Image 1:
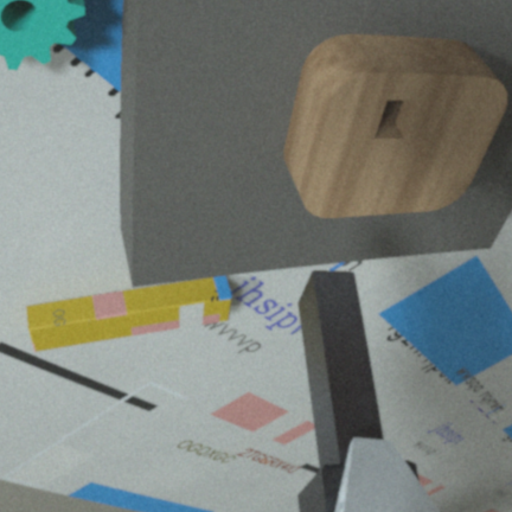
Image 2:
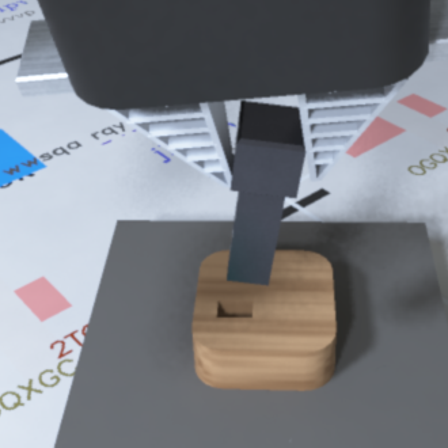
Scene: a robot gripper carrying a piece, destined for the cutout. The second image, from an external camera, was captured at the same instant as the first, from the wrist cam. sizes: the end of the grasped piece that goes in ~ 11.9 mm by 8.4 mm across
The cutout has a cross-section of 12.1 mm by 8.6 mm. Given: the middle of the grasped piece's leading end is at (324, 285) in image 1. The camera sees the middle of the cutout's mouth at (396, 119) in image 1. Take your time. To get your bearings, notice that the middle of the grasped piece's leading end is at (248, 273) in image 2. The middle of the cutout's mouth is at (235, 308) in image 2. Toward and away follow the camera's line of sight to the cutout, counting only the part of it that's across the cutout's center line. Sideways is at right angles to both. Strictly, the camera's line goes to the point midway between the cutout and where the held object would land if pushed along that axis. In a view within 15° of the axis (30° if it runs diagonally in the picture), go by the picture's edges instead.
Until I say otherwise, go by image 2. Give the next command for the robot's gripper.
Swing the piece's tail end 7° to the left and 9° away from the viewer, pivoting on its tip. Move the piece 0.0044 m to the left and 0.0330 m away from the viewer. Then slide it straight in.
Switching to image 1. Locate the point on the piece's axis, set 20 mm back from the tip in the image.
(339, 377)
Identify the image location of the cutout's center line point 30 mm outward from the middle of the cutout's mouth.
(448, 203)
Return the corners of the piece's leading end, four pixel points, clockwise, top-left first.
(314, 270), (349, 271), (334, 298), (301, 298)
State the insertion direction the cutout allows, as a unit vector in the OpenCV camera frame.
[-0.27, -0.82, 0.50]
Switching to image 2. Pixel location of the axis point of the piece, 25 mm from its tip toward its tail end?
(258, 211)
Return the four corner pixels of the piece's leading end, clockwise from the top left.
(230, 261), (266, 266), (265, 285), (228, 280)
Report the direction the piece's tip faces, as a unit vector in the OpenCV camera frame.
[-0.09, 0.77, 0.64]
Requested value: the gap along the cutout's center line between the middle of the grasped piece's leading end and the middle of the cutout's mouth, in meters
0.0434
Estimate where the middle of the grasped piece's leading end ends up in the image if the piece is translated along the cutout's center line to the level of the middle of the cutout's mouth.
(251, 381)
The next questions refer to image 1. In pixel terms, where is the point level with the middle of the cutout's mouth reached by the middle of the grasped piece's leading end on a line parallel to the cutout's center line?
(265, 145)
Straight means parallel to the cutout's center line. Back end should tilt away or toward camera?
toward
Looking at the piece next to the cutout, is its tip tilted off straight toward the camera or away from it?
Its tip is tilted off toward the camera.
